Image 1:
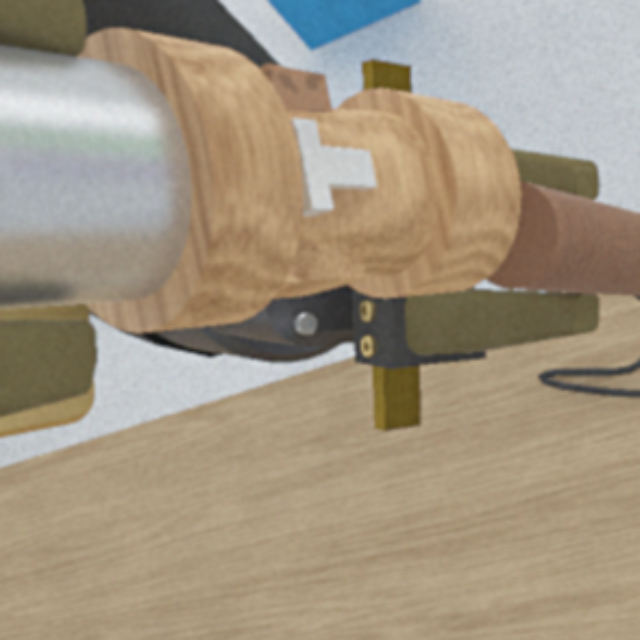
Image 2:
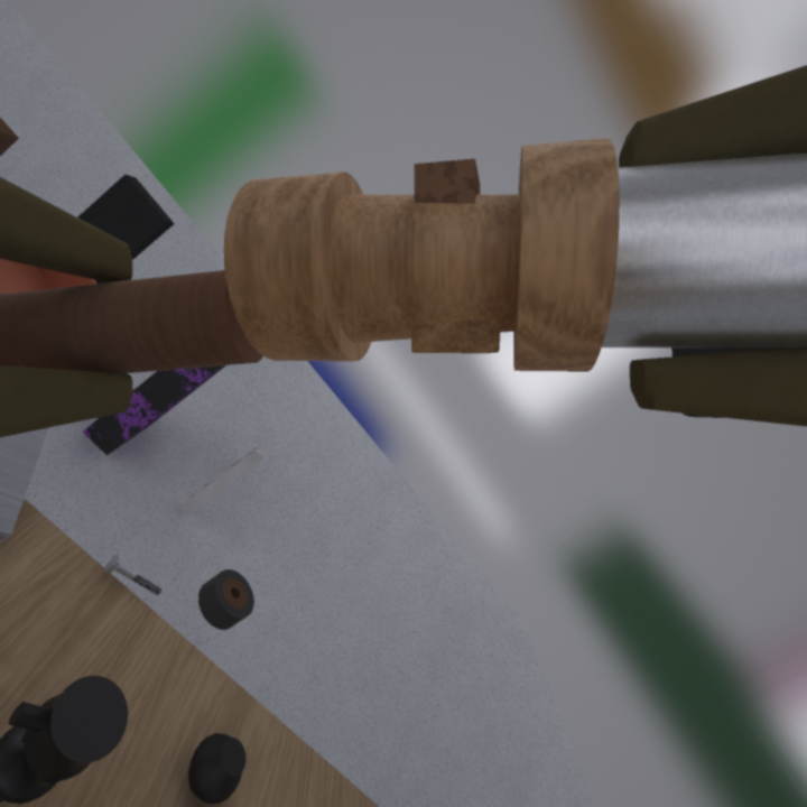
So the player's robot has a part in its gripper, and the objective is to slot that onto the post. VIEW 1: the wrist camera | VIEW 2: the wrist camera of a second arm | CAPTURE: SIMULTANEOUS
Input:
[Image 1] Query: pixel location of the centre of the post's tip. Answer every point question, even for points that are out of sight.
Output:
(511, 235)
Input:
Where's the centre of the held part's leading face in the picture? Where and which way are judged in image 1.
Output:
(447, 197)
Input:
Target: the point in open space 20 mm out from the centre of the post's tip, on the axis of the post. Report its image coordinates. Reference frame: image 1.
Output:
(432, 222)
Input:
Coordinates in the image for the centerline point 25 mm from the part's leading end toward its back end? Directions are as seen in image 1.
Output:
(317, 192)
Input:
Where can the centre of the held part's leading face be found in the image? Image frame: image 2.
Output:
(274, 274)
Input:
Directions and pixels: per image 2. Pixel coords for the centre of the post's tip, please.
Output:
(249, 316)
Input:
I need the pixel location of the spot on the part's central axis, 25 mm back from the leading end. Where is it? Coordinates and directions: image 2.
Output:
(418, 269)
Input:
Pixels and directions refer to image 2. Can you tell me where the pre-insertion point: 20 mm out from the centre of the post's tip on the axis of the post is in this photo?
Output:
(353, 306)
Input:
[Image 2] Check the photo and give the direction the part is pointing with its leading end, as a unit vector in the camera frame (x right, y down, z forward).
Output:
[-0.98, -0.03, 0.21]
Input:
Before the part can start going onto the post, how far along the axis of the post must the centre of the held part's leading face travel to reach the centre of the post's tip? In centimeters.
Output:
0.81 cm
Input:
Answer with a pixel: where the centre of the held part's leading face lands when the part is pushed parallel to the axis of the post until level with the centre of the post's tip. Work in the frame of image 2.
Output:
(229, 279)
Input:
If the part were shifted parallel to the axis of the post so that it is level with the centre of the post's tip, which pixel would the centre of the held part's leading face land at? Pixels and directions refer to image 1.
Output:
(477, 203)
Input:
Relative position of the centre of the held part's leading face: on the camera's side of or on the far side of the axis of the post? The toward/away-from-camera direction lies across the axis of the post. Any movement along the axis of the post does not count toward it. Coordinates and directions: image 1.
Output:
far side
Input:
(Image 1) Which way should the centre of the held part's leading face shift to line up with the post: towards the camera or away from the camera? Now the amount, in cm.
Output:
0.74 cm towards
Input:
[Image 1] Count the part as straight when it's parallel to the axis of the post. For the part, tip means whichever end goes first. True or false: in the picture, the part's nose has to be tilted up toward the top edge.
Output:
False
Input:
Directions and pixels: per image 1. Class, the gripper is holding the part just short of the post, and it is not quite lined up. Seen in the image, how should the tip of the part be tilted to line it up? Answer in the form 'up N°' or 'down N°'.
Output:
down 6°
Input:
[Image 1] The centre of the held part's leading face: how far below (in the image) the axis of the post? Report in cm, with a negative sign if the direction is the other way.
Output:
-0.40
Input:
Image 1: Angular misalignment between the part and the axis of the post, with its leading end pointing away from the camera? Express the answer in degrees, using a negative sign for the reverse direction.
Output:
-4
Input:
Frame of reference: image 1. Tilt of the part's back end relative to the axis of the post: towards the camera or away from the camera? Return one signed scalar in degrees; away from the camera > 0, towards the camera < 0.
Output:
4
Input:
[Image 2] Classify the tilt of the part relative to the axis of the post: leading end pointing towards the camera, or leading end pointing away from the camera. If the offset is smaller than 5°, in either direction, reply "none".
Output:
away
